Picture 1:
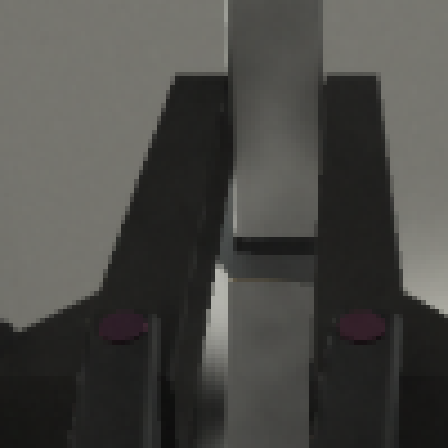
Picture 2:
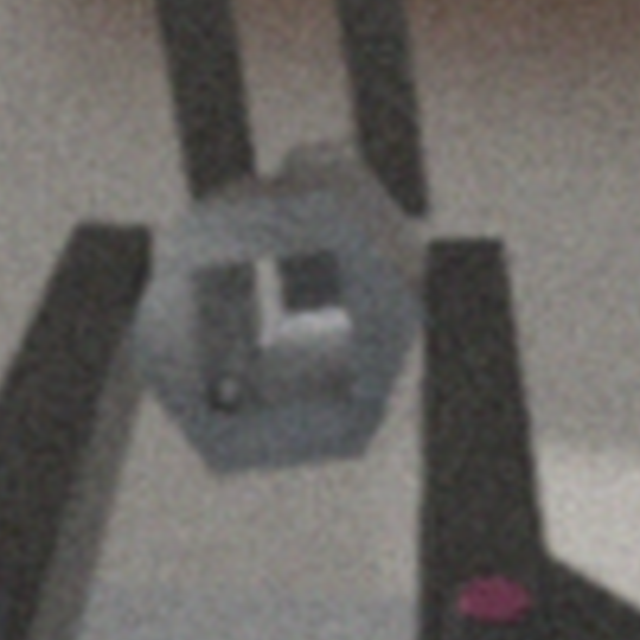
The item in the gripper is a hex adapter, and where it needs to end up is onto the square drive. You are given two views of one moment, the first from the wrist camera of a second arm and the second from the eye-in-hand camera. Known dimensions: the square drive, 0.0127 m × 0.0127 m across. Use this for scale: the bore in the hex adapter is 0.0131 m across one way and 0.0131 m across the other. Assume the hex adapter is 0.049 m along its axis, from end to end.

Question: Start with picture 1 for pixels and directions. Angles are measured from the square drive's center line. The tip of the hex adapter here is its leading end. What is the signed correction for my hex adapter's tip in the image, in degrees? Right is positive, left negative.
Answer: -2.7°
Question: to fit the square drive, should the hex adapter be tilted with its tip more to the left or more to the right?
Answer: left
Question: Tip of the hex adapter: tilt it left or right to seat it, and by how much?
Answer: Left by 2.7°
